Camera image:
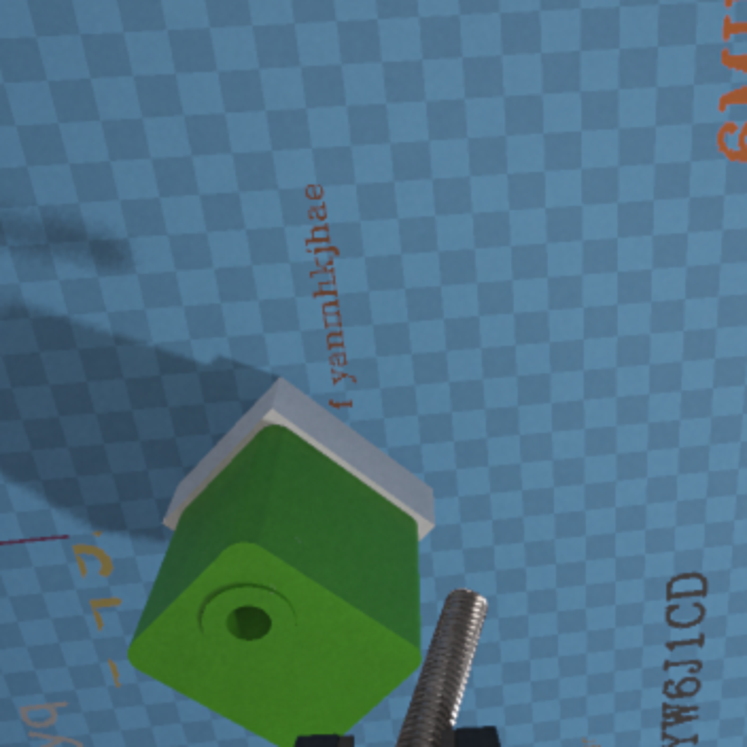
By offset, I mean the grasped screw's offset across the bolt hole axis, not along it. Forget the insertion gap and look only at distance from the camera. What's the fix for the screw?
Move it away from the camera.
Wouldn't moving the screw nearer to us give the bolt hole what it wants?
No
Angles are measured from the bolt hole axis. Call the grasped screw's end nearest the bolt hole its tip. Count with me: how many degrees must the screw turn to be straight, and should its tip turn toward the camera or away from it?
9.0 degrees, away from the camera.
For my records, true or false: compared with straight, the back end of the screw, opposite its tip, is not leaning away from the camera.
False
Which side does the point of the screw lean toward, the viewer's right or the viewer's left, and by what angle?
The viewer's right, 16.4°
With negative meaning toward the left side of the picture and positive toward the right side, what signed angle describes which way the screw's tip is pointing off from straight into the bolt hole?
+16.4°
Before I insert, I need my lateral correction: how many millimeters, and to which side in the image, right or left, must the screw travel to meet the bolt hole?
41.4 mm, left
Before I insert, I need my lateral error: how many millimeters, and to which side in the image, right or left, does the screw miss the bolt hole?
41.4 mm, right
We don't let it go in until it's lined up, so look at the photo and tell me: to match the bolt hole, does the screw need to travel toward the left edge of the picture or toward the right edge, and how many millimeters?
Toward the left edge, 41.4 mm
